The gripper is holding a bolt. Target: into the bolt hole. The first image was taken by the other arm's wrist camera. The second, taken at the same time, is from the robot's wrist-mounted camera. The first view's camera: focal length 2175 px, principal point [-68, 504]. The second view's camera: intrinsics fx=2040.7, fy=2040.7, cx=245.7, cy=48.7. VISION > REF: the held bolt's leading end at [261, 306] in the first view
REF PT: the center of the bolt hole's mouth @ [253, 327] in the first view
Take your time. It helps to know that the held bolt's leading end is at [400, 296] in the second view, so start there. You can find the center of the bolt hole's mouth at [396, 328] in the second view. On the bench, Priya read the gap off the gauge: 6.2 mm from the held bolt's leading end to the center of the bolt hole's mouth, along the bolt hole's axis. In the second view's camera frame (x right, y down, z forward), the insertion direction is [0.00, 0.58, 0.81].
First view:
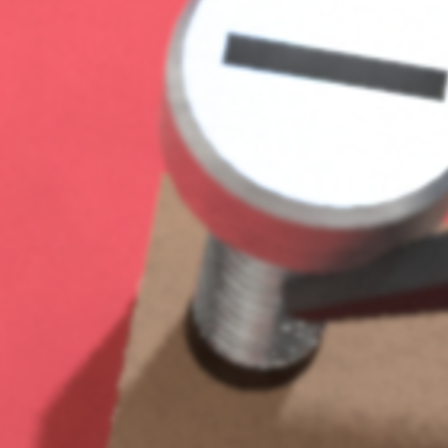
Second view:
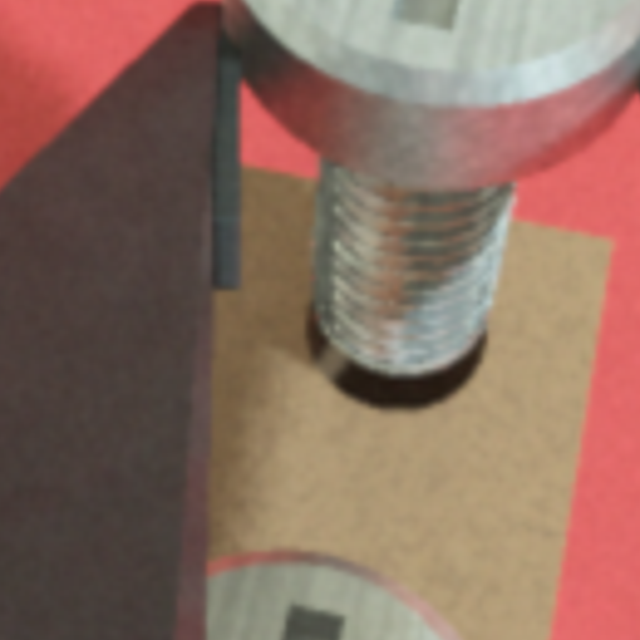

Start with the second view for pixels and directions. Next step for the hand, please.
It's lined up and straight, so slide it straight in.
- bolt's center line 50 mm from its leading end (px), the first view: [329, 88]
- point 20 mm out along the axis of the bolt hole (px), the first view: [275, 255]
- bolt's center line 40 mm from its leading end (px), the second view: [435, 26]
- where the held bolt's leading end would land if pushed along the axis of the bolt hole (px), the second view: [396, 330]
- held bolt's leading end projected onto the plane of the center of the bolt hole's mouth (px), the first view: [254, 327]
